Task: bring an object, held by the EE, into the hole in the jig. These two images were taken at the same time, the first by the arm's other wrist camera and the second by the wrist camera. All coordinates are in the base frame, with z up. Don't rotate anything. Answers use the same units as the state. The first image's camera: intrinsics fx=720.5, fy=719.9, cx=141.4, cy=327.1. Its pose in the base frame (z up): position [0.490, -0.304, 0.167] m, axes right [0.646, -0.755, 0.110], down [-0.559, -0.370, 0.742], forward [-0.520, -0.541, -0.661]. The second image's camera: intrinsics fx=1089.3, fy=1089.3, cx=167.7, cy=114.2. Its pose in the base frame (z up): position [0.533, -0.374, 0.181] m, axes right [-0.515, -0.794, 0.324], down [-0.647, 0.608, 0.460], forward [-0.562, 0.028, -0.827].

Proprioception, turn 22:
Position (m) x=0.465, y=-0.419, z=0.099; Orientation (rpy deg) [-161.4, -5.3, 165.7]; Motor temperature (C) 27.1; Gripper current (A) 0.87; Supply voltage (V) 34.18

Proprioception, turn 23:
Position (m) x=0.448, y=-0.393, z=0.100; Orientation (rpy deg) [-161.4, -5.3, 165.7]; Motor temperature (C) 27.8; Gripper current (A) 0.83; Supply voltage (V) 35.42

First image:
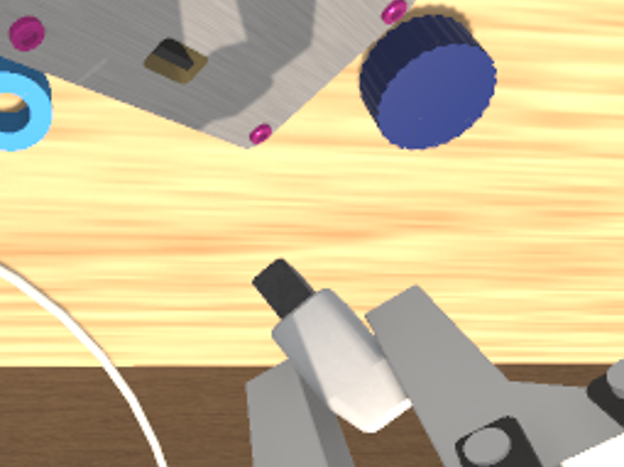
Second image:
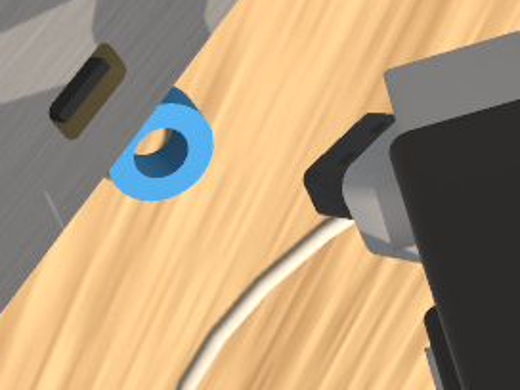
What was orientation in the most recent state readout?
[-161.4, -5.3, 165.7]
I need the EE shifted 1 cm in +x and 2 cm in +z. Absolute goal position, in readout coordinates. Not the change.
x=0.458, y=-0.393, z=0.120
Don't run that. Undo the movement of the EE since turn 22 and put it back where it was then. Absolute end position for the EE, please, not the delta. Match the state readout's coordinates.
x=0.465, y=-0.419, z=0.099
